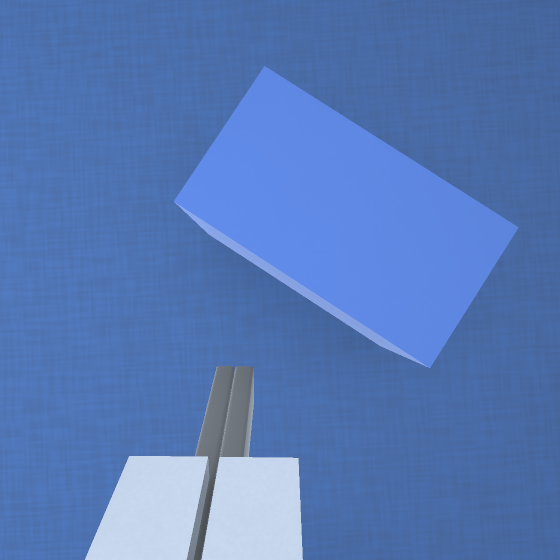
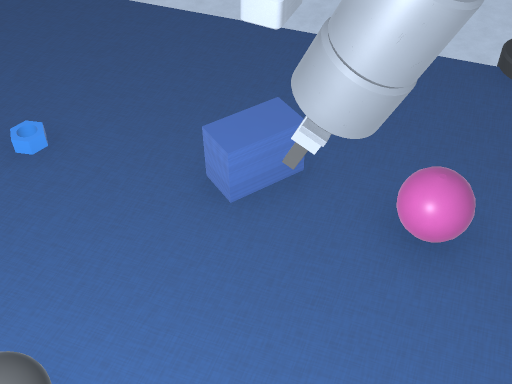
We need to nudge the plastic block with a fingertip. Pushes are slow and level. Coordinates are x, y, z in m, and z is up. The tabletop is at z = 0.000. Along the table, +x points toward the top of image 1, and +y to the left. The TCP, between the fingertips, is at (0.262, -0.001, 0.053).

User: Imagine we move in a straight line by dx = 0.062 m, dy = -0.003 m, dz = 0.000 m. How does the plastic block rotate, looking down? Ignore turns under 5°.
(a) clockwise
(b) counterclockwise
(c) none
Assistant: a

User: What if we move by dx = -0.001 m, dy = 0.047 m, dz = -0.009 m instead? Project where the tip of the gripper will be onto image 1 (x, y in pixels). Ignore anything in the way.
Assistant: (83, 382)

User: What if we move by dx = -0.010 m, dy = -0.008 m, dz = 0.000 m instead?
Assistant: (265, 419)

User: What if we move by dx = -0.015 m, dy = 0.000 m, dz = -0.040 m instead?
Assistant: (246, 403)
